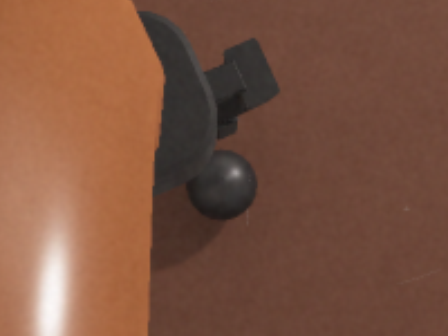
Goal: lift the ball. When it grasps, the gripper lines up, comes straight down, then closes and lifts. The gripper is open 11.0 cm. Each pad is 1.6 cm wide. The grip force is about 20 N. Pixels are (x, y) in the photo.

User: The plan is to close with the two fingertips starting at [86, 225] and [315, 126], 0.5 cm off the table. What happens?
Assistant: It's held firmly, and lifts cleanly.
